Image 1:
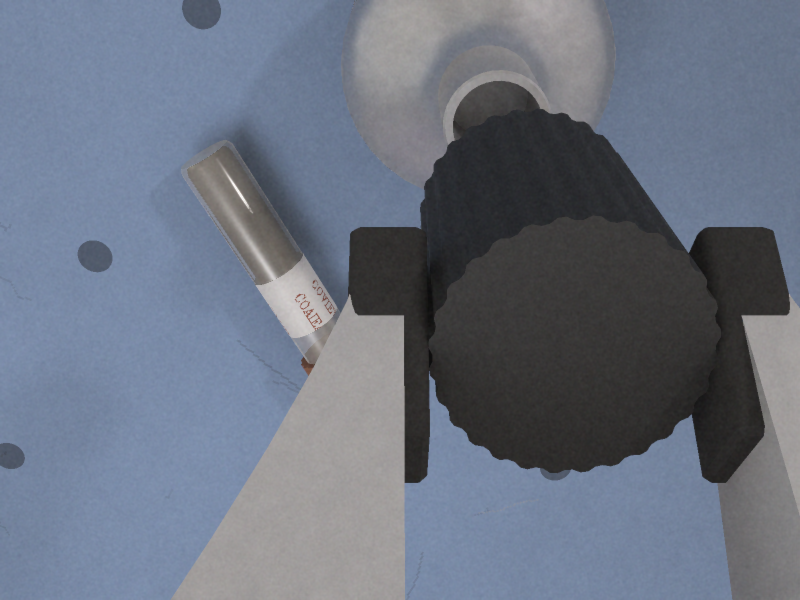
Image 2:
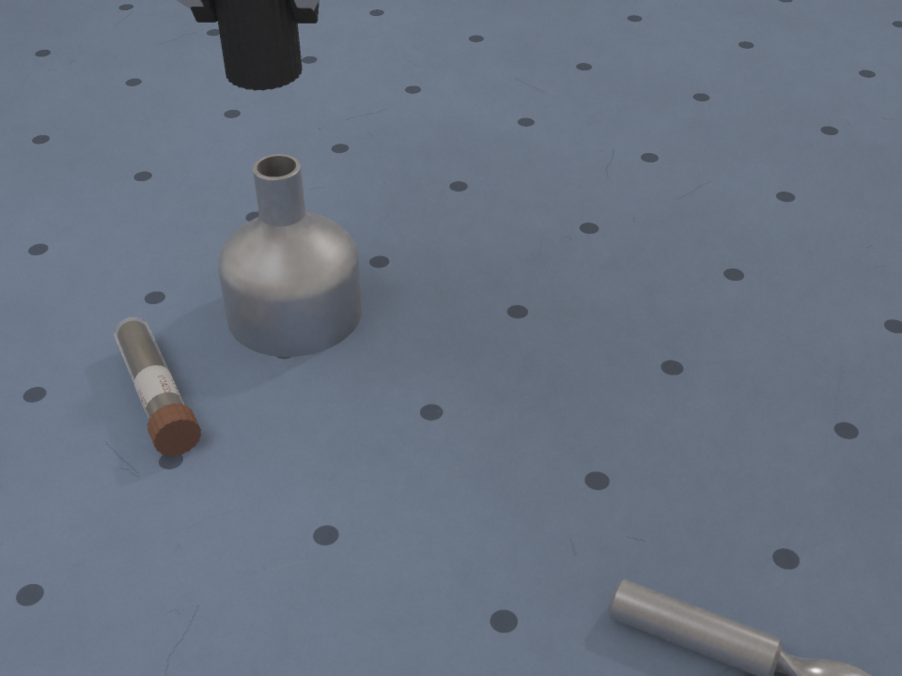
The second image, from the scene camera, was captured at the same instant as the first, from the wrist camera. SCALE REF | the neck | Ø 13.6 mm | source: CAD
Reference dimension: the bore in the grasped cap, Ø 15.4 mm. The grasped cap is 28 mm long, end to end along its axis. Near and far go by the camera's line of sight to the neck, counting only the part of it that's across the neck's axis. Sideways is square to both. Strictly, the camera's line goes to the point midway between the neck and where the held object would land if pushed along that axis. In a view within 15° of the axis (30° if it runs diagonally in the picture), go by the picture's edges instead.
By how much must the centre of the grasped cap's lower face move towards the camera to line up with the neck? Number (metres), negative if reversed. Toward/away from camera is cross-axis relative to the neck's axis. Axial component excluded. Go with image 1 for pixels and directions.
0.0004
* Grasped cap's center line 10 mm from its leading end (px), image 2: (259, 37)
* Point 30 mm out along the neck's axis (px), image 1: (526, 208)
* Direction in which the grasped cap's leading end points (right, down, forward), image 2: [0.01, 0.75, 0.66]
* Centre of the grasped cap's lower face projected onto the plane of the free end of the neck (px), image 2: (276, 167)
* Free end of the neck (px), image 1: (497, 125)
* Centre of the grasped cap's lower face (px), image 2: (264, 71)
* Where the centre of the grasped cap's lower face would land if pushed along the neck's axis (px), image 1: (497, 129)
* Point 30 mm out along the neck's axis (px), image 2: (264, 71)
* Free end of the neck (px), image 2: (276, 166)
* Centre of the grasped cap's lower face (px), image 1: (526, 213)
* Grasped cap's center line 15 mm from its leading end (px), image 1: (548, 277)
